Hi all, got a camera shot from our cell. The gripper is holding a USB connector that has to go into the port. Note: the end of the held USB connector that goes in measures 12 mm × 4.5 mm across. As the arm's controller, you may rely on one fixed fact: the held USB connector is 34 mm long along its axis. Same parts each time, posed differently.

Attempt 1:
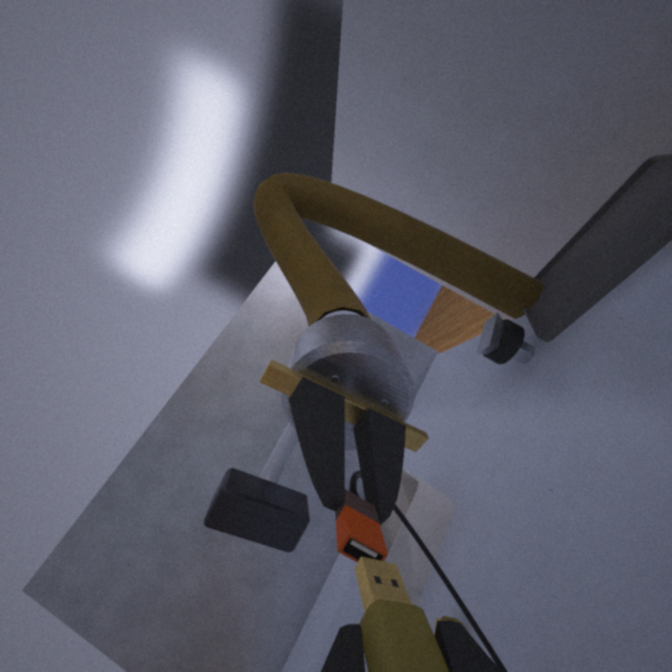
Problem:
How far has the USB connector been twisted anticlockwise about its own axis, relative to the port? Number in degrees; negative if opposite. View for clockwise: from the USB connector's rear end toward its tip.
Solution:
+7
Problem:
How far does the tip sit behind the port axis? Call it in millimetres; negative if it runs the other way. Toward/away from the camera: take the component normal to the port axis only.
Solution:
-4.0

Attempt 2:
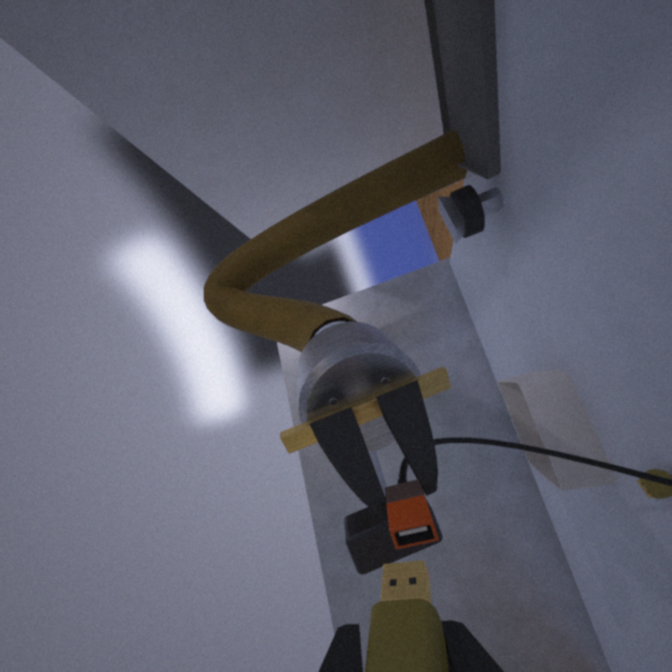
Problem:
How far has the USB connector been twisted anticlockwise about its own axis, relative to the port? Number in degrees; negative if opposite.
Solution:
+3
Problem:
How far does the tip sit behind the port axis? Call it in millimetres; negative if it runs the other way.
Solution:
-3.1

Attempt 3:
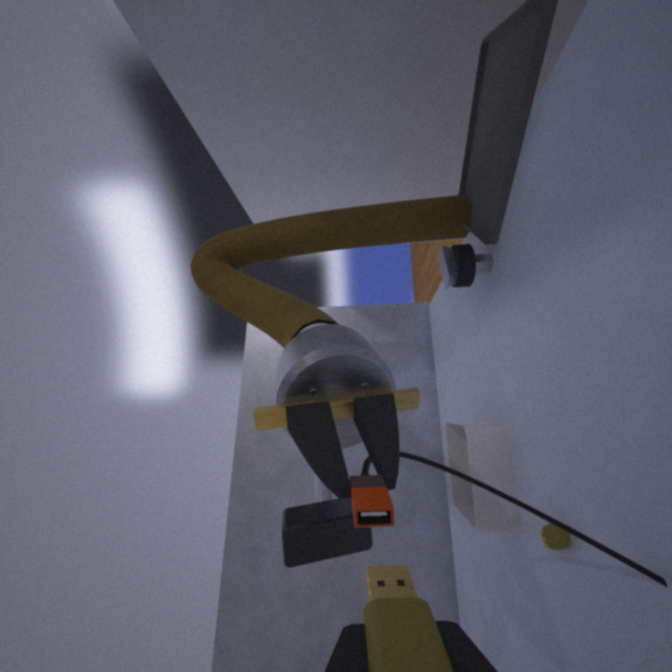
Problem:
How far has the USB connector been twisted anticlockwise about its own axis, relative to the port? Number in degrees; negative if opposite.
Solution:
0
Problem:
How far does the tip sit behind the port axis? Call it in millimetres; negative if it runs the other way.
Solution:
0.0
